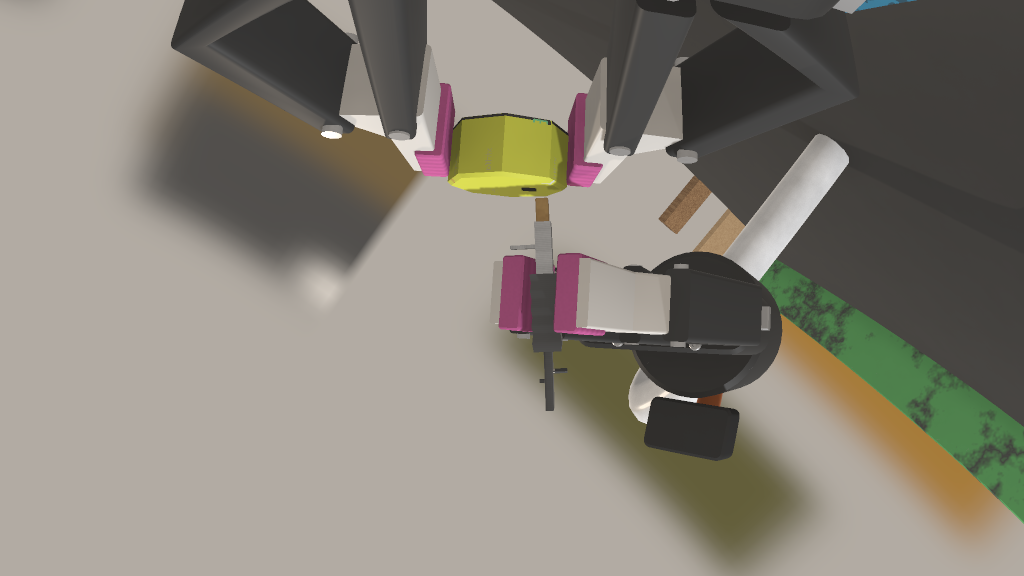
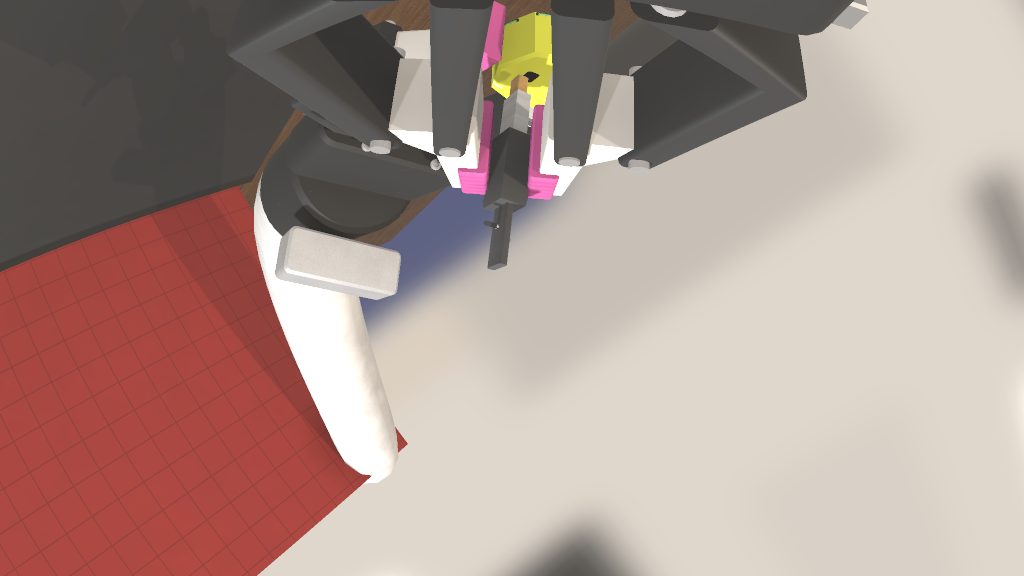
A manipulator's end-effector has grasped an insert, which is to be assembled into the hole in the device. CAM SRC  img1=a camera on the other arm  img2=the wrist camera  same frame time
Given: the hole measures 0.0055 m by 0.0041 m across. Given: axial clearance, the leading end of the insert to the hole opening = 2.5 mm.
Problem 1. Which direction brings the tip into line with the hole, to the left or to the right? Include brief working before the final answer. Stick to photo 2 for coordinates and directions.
Tip at (519, 79), hole at (529, 76)
Gap along the axis ≈ 2.5 mm
Pushed straight in, it lands at (519, 72)
Its miss has a component of 9.8 px to the left
Scale that way ≈ 3.42 px/mm
Offset = 9.8 / 3.42 = 2.9 mm
Answer: Right
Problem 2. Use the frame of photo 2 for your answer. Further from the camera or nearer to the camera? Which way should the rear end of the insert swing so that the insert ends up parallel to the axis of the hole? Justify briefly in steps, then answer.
Tip at (519, 79)
50 mm back along its center line: (500, 240)
If it were straight, that would be at (517, 244)
The difference has a component of 3.0 px nearer to the camera
At about 1.1 px/mm, that's 3.0 / 1.1 = 2.7 mm
Its rear end leans asin(2.7 / 50) = 3° that way, so its tip points further from the camera
Answer: Further
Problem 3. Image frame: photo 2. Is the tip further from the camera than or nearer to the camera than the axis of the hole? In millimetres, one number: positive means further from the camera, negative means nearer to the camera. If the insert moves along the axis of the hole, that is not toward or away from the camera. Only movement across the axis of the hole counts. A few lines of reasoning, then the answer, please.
Photo 2: tip at (519, 79), hole at (529, 76)
Photo 1: tip at (541, 199), hole at (529, 189)
Let g be the gap along the axis, d the offset away from photo 2's camera, and s the offset to the right in photo 2
s ≈ -2.9 mm
In photo 2 it looks 0.8 mm out along the axis: 0.83 g + 0.55 d + 0.01 s = 0.8
In photo 1 it looks 2.4 mm out along the axis: 0.98 g - 0.14 d + 0.11 s = 2.4
Solving: g = 2.5 mm, d = -2.2 mm
Answer: -2.2
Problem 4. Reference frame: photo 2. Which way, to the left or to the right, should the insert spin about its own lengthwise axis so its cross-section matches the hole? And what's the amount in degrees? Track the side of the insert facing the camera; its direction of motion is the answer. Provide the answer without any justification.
3° right
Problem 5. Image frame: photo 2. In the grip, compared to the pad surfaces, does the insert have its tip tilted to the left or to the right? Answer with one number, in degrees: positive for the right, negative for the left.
2
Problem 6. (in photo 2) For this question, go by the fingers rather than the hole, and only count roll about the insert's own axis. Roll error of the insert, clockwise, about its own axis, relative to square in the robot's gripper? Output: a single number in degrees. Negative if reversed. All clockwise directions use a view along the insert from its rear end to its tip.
29
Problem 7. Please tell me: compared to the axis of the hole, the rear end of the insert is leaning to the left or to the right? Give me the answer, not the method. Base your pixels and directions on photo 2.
Left
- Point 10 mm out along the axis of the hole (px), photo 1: (526, 225)
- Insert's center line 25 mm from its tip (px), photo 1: (545, 291)
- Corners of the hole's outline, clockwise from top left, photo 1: (520, 187), (536, 188), (536, 191), (521, 190)
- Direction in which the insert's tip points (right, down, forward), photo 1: [-0.04, -1.00, 0.01]
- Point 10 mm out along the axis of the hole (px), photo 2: (529, 105)
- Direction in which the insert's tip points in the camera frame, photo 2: [0.11, -0.96, 0.25]
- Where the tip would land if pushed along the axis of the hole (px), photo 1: (542, 190)
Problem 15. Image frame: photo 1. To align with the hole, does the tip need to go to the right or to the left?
Left
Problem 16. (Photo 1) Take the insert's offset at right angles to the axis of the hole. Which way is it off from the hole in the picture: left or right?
Right
